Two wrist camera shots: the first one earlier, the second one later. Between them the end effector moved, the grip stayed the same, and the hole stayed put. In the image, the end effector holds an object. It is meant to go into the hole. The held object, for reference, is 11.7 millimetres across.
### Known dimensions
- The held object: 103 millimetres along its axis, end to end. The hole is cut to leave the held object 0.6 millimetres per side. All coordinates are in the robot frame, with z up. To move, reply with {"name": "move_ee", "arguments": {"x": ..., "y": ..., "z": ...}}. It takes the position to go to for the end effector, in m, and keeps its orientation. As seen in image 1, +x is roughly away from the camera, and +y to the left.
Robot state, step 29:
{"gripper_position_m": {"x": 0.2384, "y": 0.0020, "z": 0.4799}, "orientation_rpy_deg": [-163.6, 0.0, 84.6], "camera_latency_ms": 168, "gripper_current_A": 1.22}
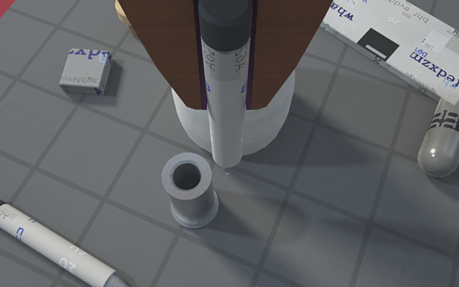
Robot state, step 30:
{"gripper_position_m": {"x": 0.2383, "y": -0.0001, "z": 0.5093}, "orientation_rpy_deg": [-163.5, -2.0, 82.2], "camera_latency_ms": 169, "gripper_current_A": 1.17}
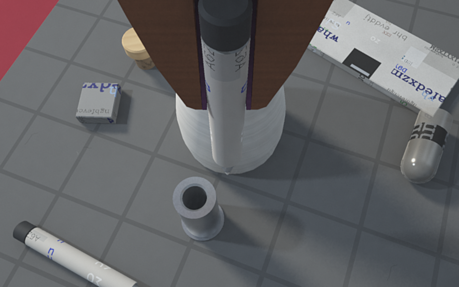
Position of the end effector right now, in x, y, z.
{"x": 0.2383, "y": -0.0001, "z": 0.5093}

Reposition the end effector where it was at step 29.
{"name": "move_ee", "arguments": {"x": 0.2384, "y": 0.0020, "z": 0.4799}}

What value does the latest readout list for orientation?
[-163.5, -2.0, 82.2]
